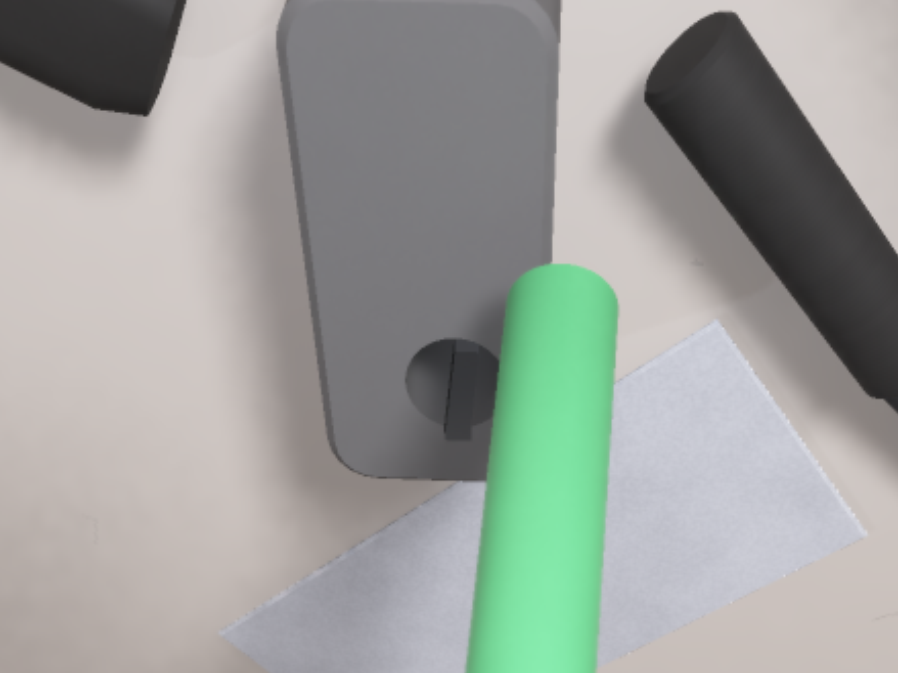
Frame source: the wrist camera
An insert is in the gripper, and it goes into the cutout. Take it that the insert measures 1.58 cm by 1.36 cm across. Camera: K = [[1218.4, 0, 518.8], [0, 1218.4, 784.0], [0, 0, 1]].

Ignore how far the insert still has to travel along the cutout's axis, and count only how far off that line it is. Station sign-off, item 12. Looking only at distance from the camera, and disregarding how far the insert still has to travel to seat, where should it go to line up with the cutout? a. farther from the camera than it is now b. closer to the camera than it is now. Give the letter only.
a
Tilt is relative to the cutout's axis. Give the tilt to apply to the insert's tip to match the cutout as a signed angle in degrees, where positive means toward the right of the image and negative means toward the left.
-2°
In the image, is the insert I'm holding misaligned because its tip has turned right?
Yes
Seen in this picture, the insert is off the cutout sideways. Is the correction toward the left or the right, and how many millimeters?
Toward the left, 13 mm
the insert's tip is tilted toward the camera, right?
yes
